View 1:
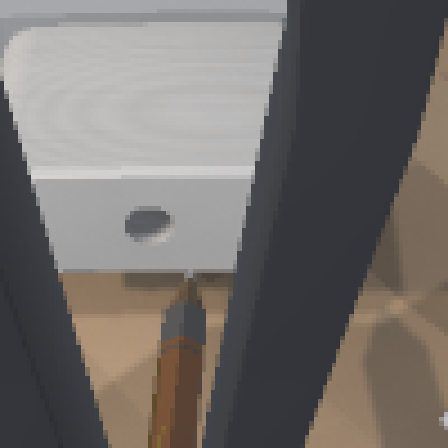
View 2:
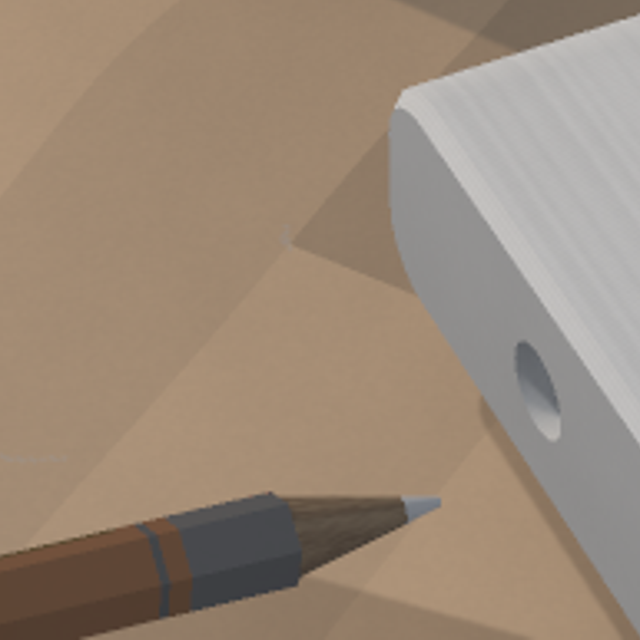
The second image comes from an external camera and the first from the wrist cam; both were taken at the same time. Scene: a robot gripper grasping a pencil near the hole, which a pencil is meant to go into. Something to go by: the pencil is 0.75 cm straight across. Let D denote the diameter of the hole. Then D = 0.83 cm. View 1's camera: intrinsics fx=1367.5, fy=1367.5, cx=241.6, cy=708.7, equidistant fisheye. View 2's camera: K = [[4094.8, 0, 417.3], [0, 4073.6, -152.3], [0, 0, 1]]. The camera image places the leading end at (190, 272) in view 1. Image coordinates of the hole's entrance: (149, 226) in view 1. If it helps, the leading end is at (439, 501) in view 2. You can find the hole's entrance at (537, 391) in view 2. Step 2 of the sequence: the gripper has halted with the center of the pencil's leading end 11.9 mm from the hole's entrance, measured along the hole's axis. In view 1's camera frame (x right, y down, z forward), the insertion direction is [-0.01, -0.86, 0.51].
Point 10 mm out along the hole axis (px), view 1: (147, 264)
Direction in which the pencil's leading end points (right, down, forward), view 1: [0.03, -0.81, 0.59]
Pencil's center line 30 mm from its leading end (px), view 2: (68, 590)
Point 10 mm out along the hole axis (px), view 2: (423, 430)
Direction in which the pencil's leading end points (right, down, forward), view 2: [0.92, -0.17, 0.35]
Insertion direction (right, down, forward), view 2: [0.91, -0.27, 0.32]
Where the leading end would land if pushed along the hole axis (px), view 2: (577, 452)
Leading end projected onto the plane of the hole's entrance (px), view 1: (191, 226)
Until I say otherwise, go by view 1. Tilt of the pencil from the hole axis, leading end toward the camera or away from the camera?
Away
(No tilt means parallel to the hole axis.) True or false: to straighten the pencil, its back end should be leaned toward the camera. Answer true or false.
false
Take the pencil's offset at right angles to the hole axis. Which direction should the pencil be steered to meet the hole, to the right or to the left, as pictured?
It should be steered to the left.
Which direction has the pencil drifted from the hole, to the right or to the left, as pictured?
It has drifted to the right.
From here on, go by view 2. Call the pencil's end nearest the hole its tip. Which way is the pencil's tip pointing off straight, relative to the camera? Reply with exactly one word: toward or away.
away
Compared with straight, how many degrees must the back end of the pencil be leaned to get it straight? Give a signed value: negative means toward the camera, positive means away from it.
+3°
